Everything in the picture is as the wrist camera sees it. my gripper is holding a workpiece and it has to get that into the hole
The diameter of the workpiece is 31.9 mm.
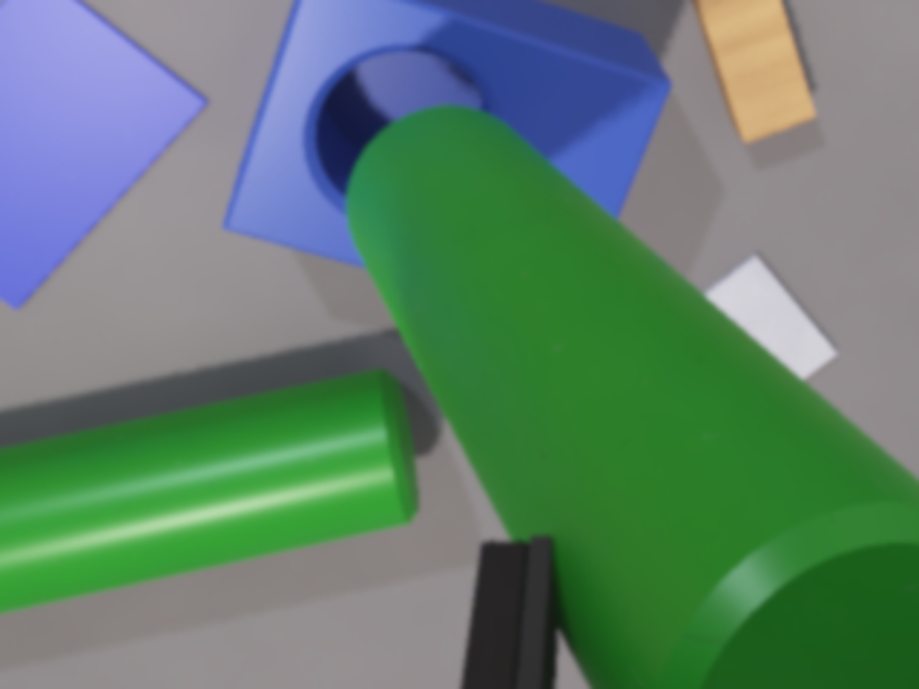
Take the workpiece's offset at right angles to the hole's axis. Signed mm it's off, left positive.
-5.5 mm
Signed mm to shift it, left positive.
5.5 mm
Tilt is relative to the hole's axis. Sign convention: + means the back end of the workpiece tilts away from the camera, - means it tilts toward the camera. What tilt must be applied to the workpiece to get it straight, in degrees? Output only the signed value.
+5
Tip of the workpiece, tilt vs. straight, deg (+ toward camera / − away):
-5°
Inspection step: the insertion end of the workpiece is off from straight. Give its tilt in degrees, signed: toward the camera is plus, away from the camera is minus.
-5°
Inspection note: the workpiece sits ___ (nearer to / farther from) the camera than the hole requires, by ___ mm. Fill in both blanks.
Farther from, 0.9 mm
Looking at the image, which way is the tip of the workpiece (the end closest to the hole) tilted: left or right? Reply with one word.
left
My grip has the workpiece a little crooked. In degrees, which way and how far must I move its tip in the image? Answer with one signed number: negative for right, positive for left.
-11°
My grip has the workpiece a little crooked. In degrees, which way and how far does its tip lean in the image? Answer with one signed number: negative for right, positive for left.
11°
